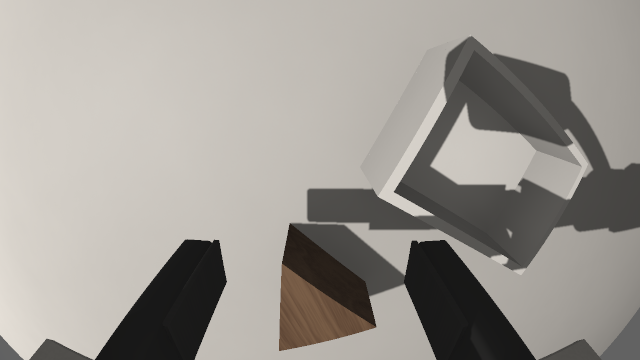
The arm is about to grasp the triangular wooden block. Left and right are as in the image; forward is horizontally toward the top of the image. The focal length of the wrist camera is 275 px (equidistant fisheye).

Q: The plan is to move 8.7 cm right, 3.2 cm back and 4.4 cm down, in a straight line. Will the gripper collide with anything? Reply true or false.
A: true

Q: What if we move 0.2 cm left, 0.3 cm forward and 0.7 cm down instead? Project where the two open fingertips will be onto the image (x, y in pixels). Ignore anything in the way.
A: (223, 244) and (397, 245)
